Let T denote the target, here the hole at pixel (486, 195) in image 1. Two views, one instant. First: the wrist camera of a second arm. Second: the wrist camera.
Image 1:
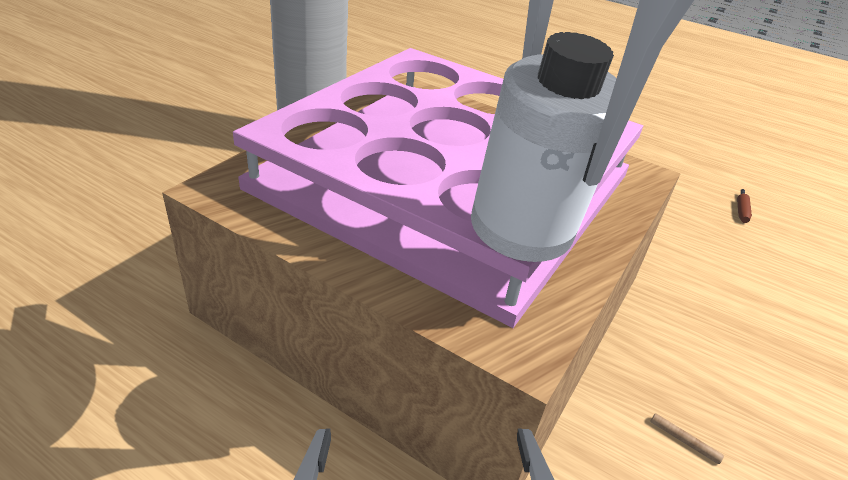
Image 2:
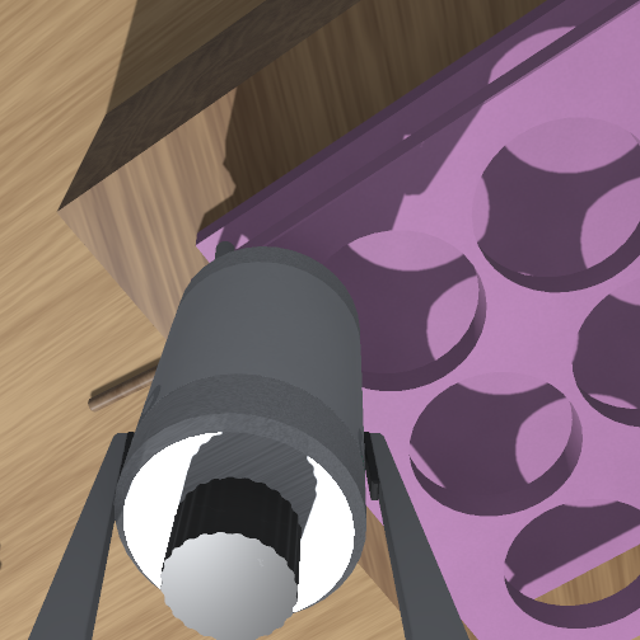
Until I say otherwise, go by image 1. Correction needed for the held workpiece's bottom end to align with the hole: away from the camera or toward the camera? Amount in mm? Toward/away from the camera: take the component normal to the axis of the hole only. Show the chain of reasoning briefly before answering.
Image 1: leading end at (521, 227), hole at (486, 195)
Image 2: leading end at (268, 325), hole at (394, 313)
Let g be the gap along the axis, d the offset away from image 1's camera, and s the offset to the right in image 1
s ≈ 17.0 mm
In image 1 it looks -9.8 mm out along the axis: 0.83 g + 0.55 d - 0.02 s = -9.8
In image 2 it looks -28.3 mm across the axis (right is positive): 0.61 d - 0.79 s = -28.3
Solving: g = 4.8 mm, d = -24.4 mm
=> 24.4 mm away
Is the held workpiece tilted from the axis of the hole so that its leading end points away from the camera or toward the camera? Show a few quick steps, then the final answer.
If it were straight, the held workpiece would be seen about 54° from end-on
It's seen about 50° from end-on
Its rear end leans 54 - 50 = 4° toward the camera, so its leading end points away from the camera
=> Away
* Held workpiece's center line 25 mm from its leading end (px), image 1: (537, 178)
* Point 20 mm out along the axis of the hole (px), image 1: (493, 156)
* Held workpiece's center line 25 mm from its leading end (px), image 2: (258, 388)
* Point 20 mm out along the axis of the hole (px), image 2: (409, 361)
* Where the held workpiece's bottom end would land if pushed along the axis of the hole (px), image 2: (267, 314)
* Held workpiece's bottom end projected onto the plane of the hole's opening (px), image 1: (519, 236)
